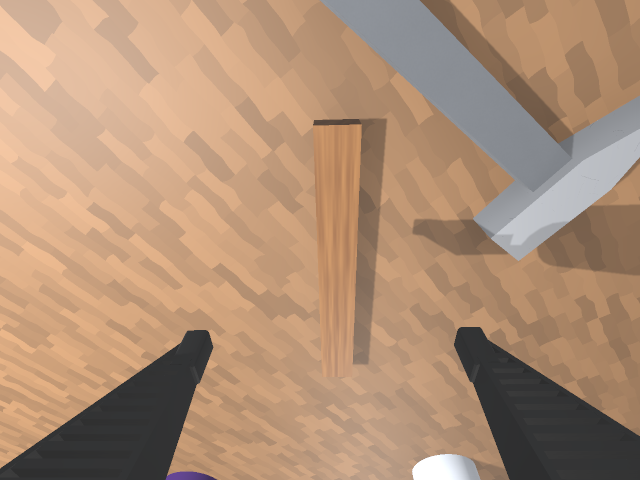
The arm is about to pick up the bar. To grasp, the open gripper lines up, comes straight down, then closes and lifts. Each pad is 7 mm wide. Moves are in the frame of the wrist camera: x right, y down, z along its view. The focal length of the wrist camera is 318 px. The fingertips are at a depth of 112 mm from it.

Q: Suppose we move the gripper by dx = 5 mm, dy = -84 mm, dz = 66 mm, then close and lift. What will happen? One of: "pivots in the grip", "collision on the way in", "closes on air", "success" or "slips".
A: success

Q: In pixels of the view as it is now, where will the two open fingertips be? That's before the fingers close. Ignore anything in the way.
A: (260, 154) and (414, 149)
